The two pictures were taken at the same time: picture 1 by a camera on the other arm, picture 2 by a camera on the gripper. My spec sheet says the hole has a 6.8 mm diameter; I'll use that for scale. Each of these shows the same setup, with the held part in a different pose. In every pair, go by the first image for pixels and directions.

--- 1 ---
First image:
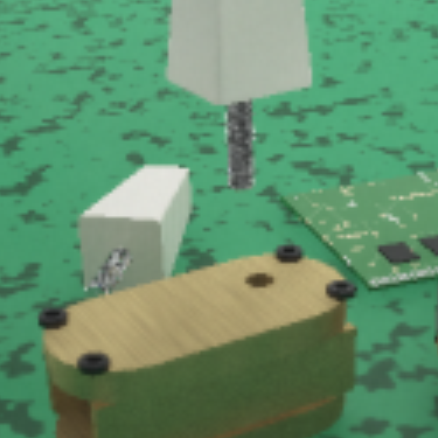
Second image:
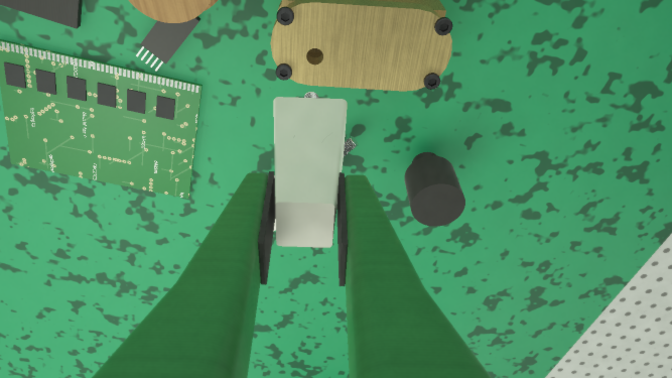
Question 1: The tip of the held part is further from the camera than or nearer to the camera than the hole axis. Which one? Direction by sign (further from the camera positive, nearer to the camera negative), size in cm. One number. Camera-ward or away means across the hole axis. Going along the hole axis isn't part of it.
0.77

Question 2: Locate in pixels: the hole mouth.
[259, 280]

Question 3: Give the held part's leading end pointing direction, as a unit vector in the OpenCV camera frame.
[0.03, 0.85, 0.53]

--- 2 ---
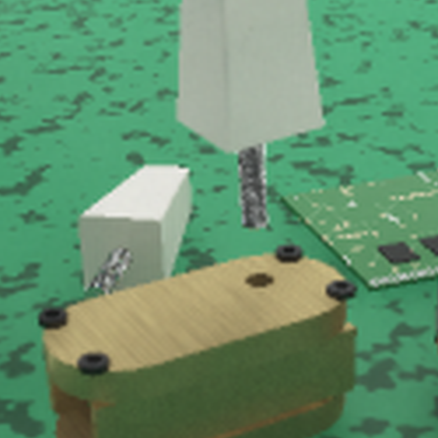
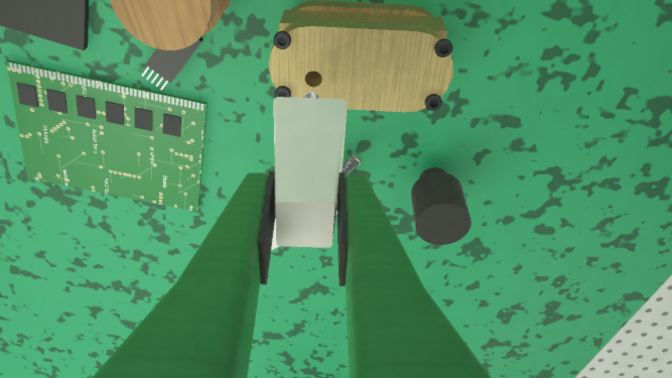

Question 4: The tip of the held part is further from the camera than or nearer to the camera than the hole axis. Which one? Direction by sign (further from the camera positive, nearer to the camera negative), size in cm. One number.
0.14

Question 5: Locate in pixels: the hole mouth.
[259, 280]

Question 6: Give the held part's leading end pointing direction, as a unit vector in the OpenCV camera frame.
[0.06, 0.83, 0.56]

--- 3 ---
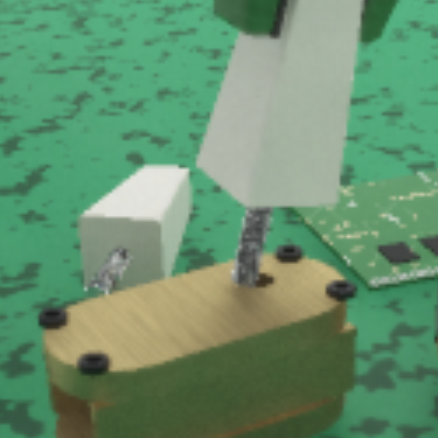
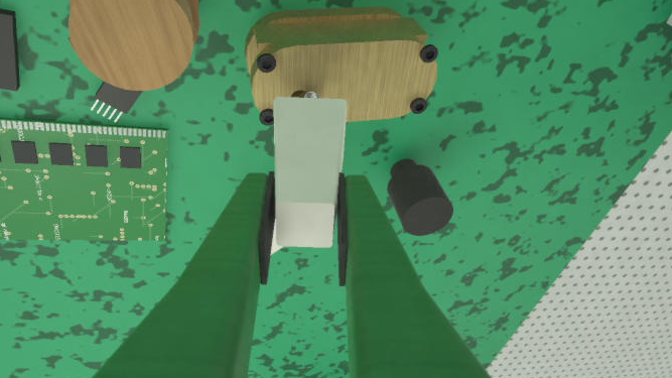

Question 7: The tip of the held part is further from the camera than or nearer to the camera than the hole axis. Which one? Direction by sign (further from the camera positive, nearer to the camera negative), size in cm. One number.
-0.20

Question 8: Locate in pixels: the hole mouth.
[259, 280]

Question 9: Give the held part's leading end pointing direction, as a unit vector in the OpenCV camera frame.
[-0.19, 0.85, 0.50]

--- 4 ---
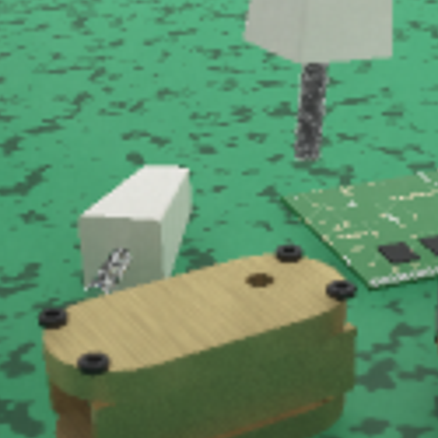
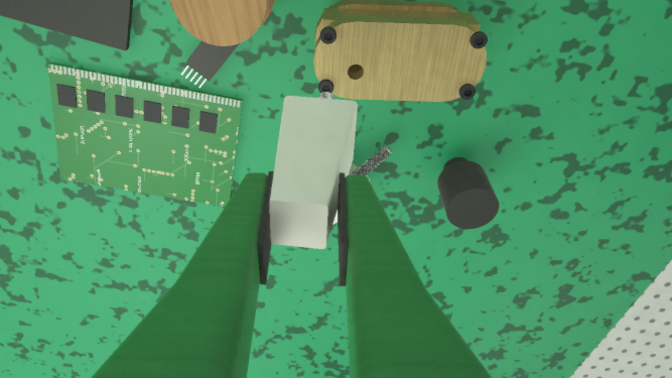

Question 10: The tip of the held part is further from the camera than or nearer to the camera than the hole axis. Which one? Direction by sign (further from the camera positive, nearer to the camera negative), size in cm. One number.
0.59

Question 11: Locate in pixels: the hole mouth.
[259, 280]

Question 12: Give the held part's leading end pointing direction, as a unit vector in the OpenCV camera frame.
[-0.05, 0.88, 0.48]

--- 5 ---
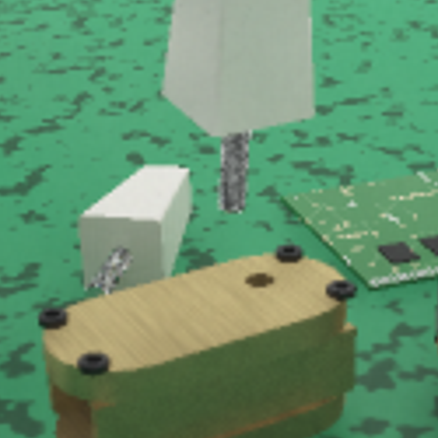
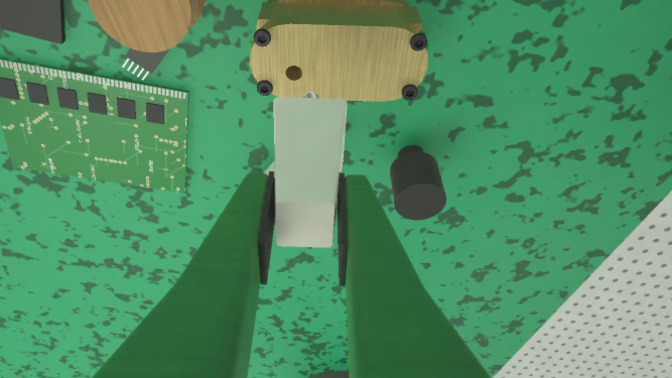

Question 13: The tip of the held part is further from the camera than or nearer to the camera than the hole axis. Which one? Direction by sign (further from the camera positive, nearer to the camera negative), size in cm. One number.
-0.46

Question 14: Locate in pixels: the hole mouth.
[259, 280]

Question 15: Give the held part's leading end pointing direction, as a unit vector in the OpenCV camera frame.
[-0.04, 0.79, 0.61]
